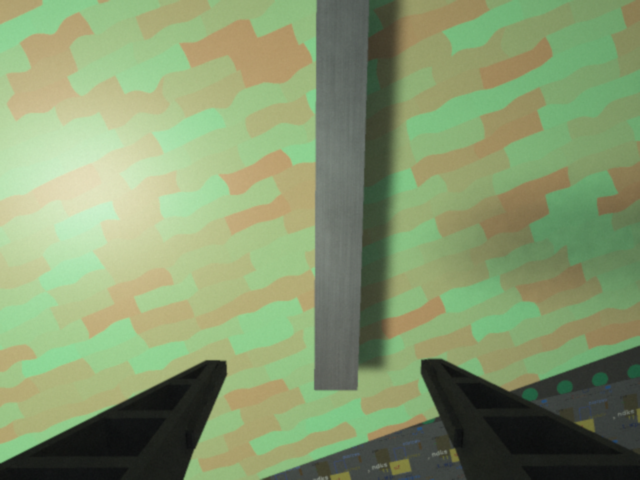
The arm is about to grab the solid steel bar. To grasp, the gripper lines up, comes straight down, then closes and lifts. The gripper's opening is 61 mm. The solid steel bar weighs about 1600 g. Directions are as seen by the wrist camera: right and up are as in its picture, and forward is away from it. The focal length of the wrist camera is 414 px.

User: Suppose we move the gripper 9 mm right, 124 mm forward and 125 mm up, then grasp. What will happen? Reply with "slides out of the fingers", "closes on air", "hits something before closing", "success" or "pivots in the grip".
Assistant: pivots in the grip
